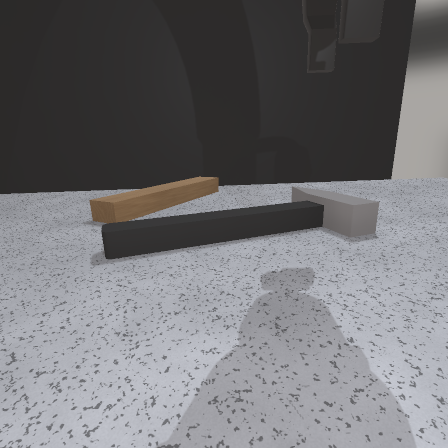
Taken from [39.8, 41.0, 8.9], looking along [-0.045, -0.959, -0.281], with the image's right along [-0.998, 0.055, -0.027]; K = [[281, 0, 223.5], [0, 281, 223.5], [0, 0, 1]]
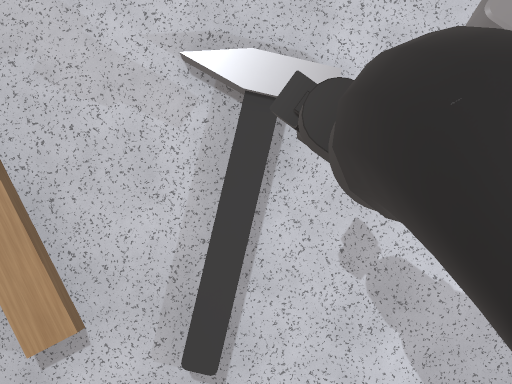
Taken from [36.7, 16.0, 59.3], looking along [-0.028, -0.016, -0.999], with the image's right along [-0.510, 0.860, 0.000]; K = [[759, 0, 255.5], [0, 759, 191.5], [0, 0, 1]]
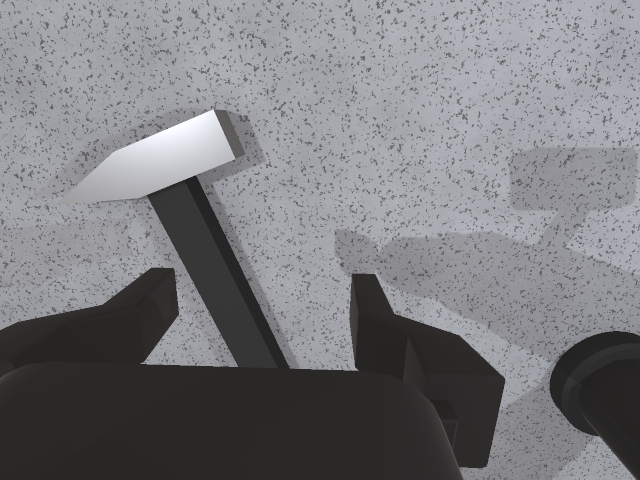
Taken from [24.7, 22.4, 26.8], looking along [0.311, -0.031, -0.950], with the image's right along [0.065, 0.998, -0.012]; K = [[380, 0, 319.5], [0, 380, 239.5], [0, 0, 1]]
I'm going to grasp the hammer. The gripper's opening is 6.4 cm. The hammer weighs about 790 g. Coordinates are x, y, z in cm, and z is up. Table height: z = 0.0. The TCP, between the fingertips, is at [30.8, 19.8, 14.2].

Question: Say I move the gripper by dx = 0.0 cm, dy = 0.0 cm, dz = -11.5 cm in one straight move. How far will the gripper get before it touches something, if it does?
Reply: All the way

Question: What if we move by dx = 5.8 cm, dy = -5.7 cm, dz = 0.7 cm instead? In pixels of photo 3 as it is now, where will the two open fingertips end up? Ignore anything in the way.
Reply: [57, 437] and [216, 442]

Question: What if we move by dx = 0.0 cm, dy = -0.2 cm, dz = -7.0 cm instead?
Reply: [220, 235] and [338, 239]
